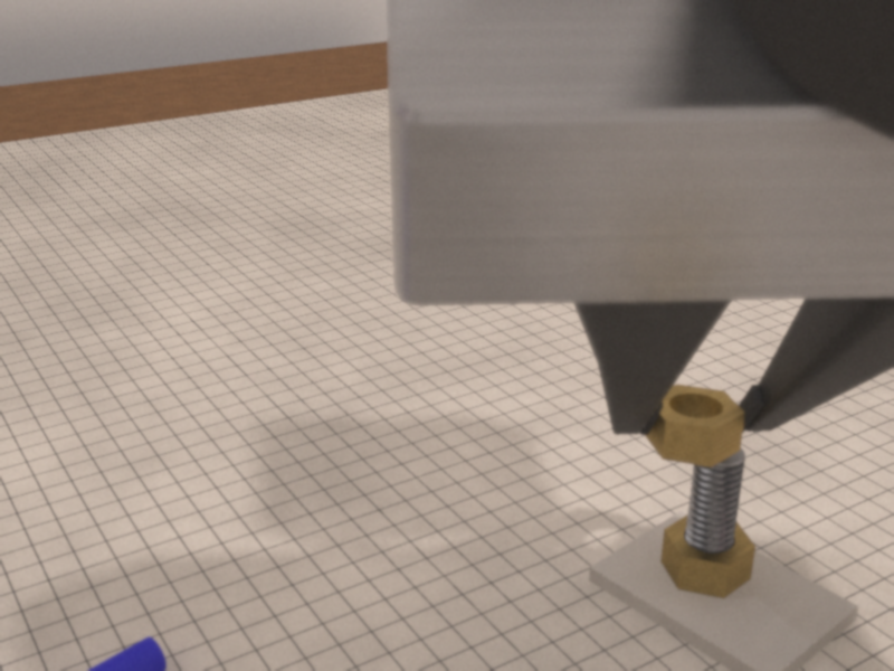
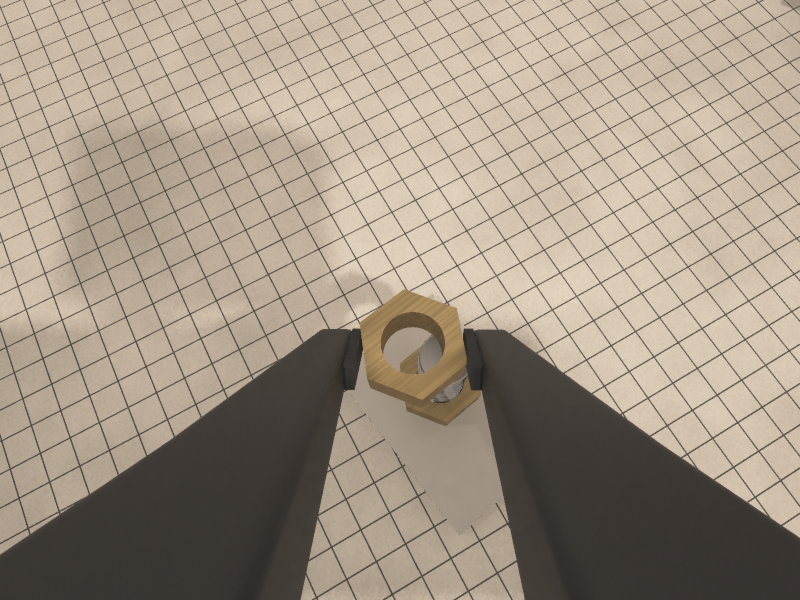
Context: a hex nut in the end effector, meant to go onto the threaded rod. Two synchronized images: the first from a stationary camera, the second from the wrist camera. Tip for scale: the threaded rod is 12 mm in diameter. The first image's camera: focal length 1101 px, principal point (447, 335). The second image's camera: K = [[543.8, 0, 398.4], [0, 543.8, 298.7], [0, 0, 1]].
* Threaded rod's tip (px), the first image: (720, 451)
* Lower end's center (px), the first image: (691, 443)
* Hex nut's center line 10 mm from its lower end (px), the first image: (695, 406)
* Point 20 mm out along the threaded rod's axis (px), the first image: (730, 375)
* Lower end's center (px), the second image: (412, 355)
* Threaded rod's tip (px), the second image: (445, 357)
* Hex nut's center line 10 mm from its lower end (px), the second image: (412, 342)
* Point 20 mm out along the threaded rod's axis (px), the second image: (452, 333)
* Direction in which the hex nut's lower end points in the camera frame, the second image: [0.02, 0.34, 0.94]
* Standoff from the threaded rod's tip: 2.1 mm
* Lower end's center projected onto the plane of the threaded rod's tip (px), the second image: (412, 357)
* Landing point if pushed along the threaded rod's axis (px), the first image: (690, 451)

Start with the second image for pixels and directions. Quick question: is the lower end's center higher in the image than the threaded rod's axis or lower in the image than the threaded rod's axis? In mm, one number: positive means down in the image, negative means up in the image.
-0.1

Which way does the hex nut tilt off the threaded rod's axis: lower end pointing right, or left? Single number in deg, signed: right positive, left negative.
0
